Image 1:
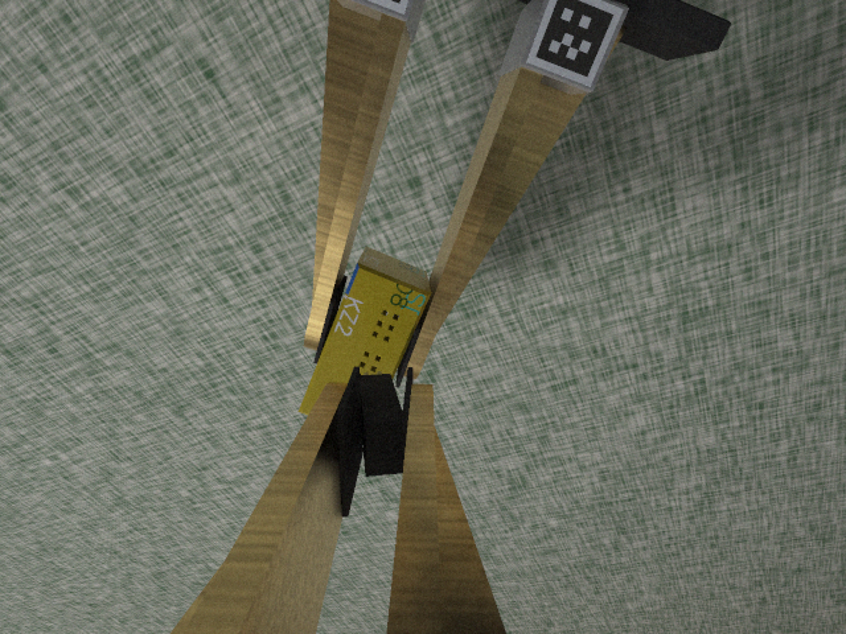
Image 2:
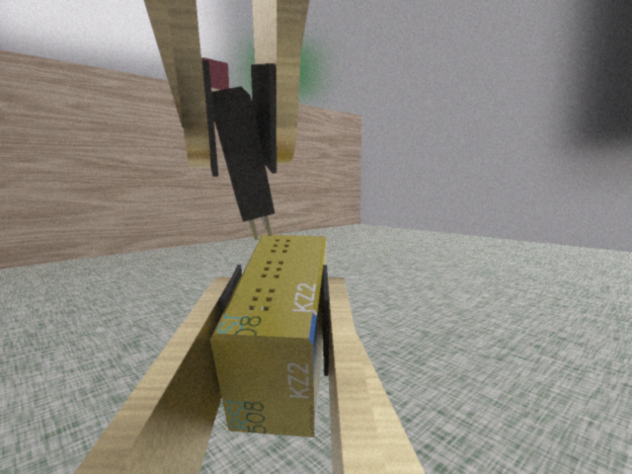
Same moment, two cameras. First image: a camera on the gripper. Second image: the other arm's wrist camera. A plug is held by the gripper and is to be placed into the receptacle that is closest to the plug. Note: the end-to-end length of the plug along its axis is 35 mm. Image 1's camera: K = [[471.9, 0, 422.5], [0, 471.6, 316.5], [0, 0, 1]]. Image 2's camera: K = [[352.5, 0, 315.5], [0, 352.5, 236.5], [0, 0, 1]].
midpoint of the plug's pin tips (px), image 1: [373, 386]
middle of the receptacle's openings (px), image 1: [368, 366]
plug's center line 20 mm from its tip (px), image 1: [379, 417]
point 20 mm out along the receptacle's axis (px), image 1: [362, 397]
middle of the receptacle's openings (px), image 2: [272, 269]
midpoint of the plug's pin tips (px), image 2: [260, 230]
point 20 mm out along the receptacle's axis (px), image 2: [266, 202]
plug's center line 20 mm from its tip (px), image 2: [243, 158]
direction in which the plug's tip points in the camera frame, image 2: [0.12, 0.83, 0.55]
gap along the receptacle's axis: 12.3 mm
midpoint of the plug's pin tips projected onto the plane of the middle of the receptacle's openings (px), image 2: [264, 269]
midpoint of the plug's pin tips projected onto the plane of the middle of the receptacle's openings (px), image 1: [375, 368]
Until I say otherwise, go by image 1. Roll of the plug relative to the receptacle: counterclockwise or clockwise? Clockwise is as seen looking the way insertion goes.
counterclockwise
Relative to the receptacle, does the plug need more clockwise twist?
Yes.
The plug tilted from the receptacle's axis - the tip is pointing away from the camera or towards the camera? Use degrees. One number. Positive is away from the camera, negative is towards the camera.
5
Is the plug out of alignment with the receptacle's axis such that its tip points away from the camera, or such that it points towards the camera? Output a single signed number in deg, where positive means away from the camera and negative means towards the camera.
5
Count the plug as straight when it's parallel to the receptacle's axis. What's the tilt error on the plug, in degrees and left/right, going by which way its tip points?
7° left
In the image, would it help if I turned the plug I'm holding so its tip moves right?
Yes
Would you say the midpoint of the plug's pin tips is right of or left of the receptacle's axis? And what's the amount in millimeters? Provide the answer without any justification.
2.2 mm right
